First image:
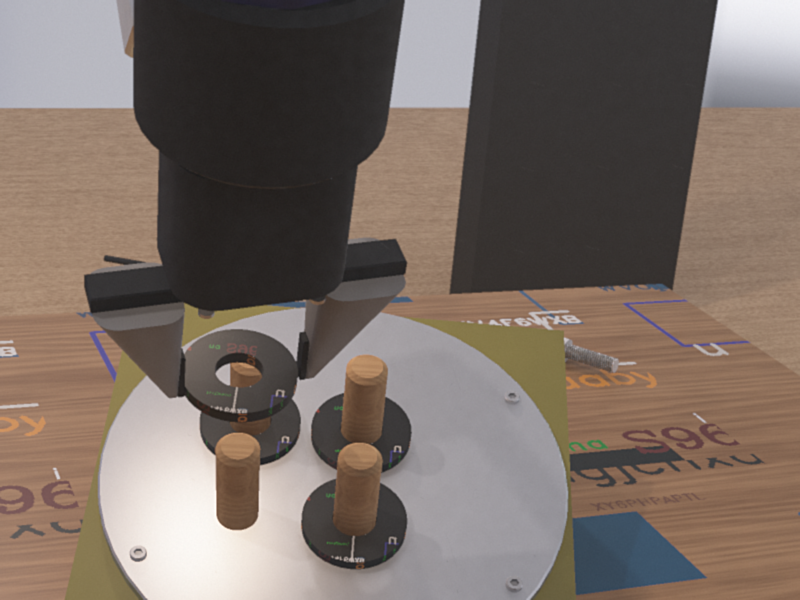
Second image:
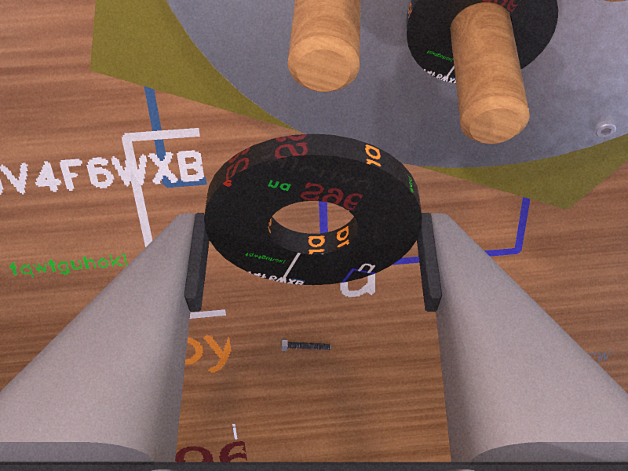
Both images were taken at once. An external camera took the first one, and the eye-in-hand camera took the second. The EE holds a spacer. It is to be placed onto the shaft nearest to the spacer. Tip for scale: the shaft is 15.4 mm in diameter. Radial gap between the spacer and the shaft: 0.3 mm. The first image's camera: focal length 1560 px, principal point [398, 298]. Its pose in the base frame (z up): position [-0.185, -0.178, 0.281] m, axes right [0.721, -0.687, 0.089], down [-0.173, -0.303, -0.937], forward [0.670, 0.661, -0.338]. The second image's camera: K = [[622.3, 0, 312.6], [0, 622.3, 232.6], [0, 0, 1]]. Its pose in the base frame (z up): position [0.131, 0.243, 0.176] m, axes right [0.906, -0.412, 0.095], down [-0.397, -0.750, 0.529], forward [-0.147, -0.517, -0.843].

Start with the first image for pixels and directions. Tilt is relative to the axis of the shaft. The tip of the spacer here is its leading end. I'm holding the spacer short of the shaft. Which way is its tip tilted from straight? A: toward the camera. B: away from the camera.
A
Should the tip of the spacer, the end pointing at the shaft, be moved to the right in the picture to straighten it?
Yes
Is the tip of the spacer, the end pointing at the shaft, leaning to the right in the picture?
No
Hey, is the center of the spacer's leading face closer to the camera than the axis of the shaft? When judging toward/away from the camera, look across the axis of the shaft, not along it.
Yes
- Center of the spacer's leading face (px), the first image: [238, 380]
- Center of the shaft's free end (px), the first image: [237, 446]
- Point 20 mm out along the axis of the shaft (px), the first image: [238, 408]
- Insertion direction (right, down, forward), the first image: [-0.08, 0.71, 0.70]
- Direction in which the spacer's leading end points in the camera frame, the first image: [-0.12, 0.73, 0.67]
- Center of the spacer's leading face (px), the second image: [313, 207]
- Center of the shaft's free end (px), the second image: [323, 71]
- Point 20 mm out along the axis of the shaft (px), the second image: [318, 141]
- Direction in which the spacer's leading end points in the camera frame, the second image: [0.00, -0.81, 0.59]
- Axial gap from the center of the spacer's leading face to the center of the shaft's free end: 35.4 mm
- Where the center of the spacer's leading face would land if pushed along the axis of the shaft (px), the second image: [322, 75]
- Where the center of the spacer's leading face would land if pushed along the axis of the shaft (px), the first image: [238, 448]
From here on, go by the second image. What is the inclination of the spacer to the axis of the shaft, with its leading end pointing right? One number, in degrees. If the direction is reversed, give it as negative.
-3
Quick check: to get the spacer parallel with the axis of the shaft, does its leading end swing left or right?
Right
